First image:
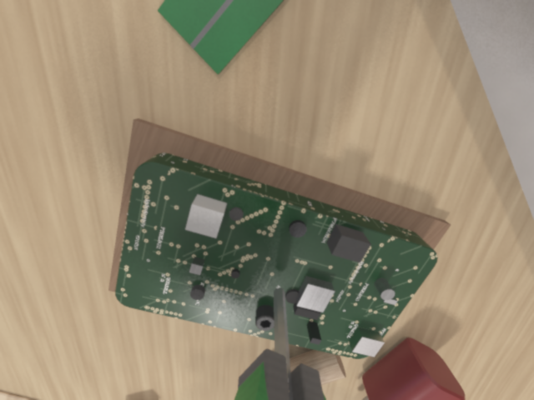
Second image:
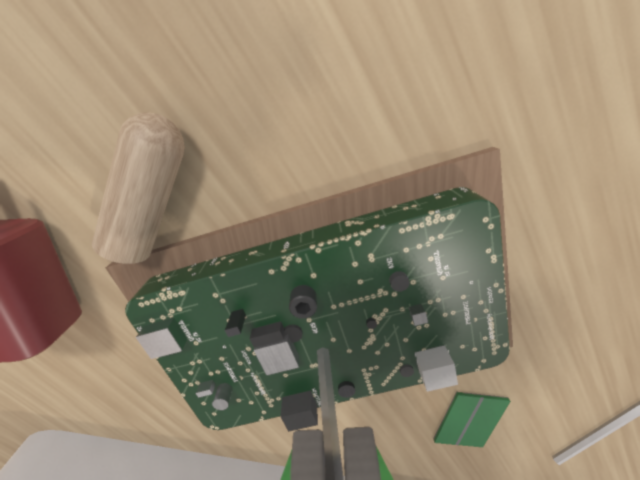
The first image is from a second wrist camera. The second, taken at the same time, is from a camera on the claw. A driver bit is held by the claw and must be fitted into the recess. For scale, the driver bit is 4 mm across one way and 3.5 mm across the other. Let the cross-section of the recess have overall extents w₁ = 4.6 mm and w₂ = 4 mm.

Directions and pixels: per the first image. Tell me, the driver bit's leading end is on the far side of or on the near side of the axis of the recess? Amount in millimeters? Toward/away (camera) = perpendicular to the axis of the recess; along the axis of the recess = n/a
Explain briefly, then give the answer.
The first image: tip at (279, 291), recess at (265, 324)
The second image: tip at (322, 351), recess at (302, 308)
Let g be the gap along the axis, d the offset away from the first image's camera, and s the offset to the right in the first image
s ≈ 5.6 mm
In the first image it looks -10.6 mm out along the axis: 0.75 g + 0.66 d - 0.02 s = -10.6
In the second image it looks 12.6 mm out along the axis: 0.6 g - 0.59 d + 0.54 s = 12.6
Solving: g = 0.2 mm, d = -16.1 mm
Answer: near side, 16.1 mm
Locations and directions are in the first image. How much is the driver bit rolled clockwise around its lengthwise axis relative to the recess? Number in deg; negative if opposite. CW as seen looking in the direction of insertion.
14
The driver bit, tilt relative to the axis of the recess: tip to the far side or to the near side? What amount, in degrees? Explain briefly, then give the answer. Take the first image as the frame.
If it were straight, the driver bit would be seen about 42° from end-on
It's seen about 41° from end-on
Its rear end leans 42 - 41 = 1° to the near side, so its tip points to the far side
Answer: far side, 1 degree
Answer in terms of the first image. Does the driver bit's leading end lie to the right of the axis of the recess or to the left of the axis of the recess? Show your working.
Tip at (279, 291), recess at (265, 324)
Gap along the axis ≈ 0.2 mm
Pushed straight in, it lands at (279, 290)
Its miss has a component of 15.1 px right
Scale that way ≈ 2.69 px/mm
Offset = 15.1 / 2.69 = 5.6 mm
Answer: right
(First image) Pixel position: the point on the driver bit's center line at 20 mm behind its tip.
(281, 338)
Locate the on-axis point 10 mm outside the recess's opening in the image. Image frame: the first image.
(266, 347)
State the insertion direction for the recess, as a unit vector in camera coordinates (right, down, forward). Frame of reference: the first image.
[-0.02, -0.40, 0.92]
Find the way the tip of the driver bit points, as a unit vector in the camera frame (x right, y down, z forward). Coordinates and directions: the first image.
[0.01, -0.37, 0.93]
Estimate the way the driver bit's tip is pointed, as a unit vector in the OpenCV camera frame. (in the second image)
[-0.06, -0.42, 0.90]
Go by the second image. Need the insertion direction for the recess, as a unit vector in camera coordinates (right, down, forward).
[-0.02, -0.42, 0.91]
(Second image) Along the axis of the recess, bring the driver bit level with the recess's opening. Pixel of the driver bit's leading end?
(322, 351)
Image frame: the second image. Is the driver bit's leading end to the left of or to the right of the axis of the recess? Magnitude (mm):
right, 5.8 mm
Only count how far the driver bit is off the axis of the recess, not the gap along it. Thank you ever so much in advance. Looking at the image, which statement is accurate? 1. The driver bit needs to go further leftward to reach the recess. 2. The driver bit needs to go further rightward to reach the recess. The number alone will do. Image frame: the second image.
1
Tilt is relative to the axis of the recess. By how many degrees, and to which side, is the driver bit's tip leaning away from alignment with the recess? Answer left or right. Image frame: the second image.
2 degrees, left
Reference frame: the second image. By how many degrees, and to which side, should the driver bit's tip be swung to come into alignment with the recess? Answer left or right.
2 degrees, right
